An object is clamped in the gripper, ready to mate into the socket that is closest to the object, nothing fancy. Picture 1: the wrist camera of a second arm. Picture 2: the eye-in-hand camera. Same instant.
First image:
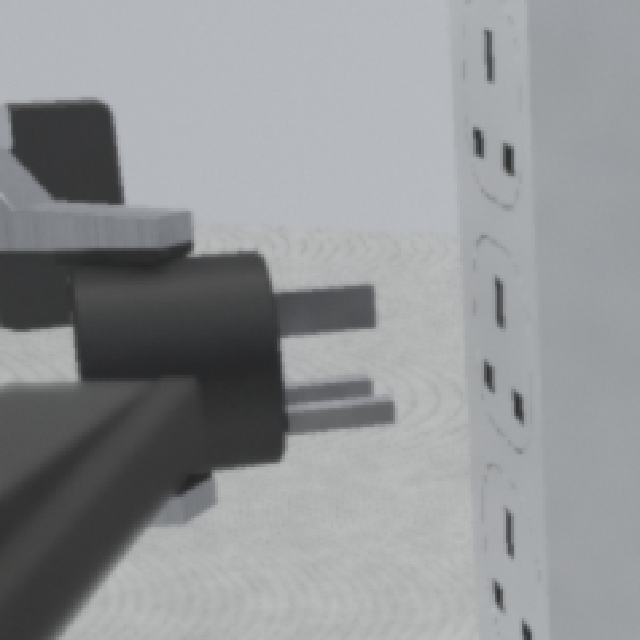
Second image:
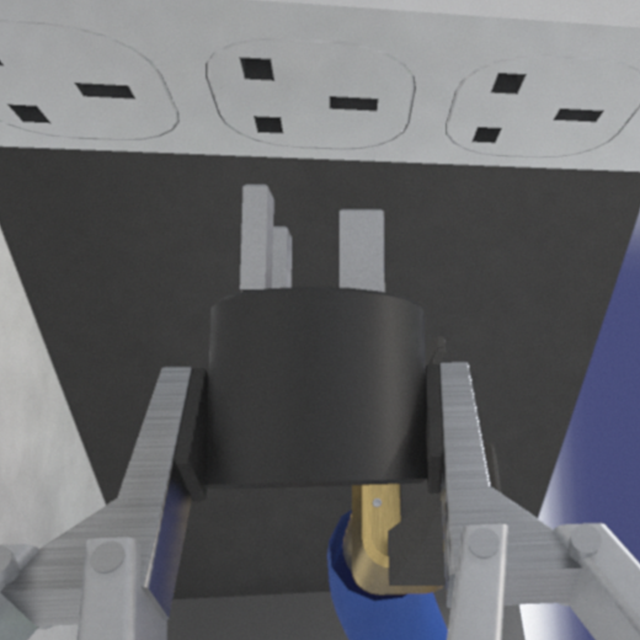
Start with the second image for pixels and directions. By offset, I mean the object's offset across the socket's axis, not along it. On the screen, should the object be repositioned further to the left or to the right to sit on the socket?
It should be repositioned further to the left.
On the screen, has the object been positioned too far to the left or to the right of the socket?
It has been positioned too far to the right.
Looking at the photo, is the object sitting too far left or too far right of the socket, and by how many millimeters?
Too far right, 1.6 mm
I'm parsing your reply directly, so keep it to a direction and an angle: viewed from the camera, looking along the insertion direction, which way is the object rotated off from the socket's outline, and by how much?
counterclockwise 5°
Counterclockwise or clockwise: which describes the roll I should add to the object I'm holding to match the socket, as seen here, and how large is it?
Clockwise, 5°.
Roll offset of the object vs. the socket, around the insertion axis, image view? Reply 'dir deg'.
ccw 5
